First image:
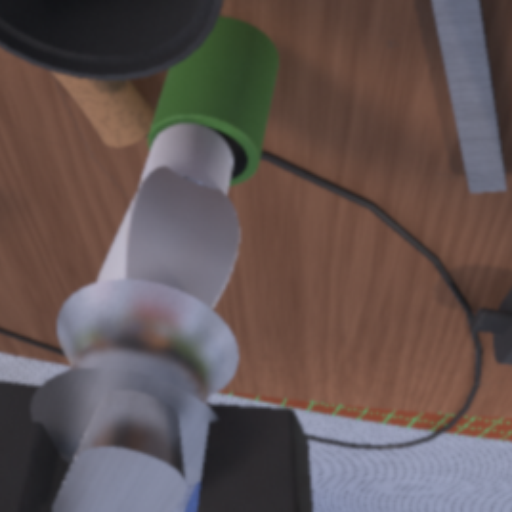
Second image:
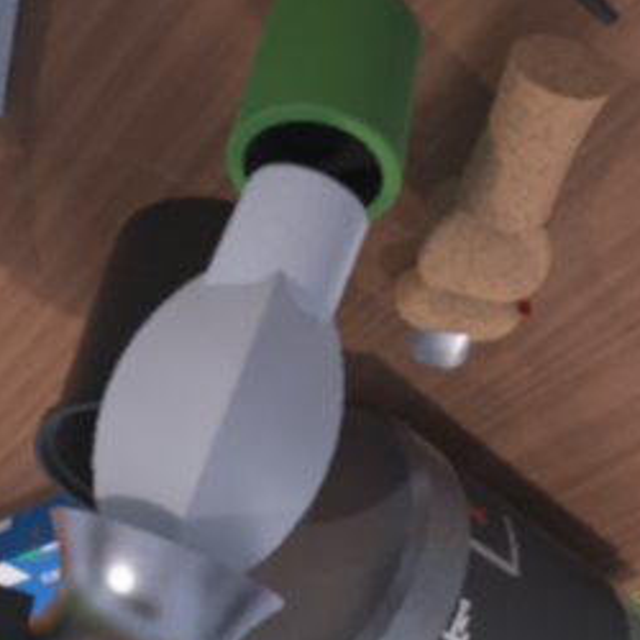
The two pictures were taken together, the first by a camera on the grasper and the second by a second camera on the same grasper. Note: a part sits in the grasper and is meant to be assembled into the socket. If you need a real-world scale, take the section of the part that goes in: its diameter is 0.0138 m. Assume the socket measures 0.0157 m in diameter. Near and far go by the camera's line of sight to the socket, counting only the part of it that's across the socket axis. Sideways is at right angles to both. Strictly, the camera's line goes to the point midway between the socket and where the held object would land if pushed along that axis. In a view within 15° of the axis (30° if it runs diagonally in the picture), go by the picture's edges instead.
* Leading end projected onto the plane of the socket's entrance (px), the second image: (312, 187)

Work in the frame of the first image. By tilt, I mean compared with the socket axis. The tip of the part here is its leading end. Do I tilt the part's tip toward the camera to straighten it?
Yes.

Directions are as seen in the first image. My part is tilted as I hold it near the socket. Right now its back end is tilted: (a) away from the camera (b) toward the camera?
b
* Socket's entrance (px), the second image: (312, 172)
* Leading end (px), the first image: (192, 156)
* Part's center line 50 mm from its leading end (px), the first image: (135, 397)
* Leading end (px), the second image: (309, 200)
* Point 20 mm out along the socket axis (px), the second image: (281, 320)
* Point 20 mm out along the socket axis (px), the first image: (179, 256)

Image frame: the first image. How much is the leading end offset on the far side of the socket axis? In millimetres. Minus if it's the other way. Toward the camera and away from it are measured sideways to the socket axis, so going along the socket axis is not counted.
-1.6

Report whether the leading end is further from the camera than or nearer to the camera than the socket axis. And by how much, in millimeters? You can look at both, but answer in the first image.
Nearer, 1.6 mm
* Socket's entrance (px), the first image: (202, 154)
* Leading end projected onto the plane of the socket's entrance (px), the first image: (194, 146)

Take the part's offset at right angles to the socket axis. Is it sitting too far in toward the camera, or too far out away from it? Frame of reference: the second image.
Too far out away from it

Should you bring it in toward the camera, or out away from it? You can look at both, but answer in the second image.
In toward the camera
